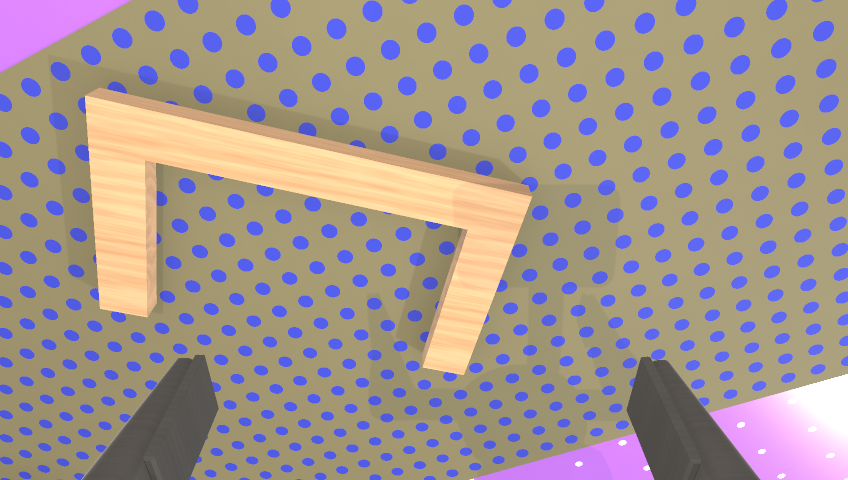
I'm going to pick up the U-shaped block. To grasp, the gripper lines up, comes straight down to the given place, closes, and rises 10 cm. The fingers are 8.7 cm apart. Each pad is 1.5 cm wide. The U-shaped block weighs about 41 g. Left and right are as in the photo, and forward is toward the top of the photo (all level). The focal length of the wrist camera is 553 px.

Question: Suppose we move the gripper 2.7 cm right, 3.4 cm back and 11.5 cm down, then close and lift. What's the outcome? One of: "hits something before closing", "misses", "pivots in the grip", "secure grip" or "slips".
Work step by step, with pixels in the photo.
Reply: Open fingertips: (383, 238) and (592, 239)
Their height above the table: 0.7 cm
Way in: clear.
The fingers overlap it by 0.3 cm from their tips.
Width at the pads: 2.3 cm
Once gripped, the pads press on it about 10° from head-on.
Weight: about 41 g
Center of mass: (309, 219), 7.4 cm horizontally from the middle of where it's gripped
The pads can hold that.
Answer: secure grip
